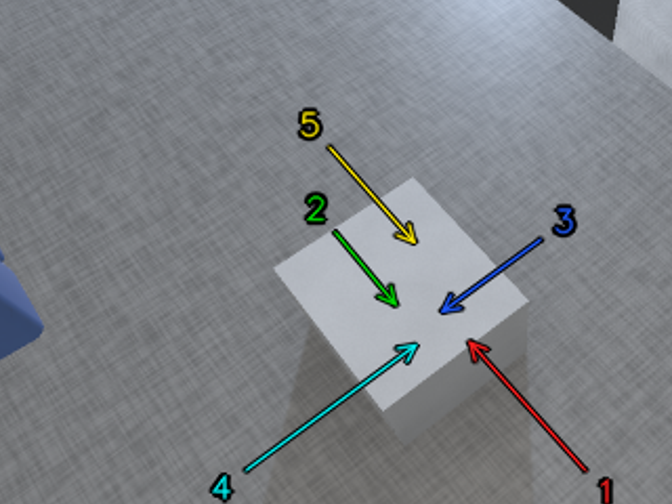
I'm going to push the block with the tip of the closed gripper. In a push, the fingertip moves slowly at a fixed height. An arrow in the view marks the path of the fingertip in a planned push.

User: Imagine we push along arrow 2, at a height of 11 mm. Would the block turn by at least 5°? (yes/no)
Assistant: no
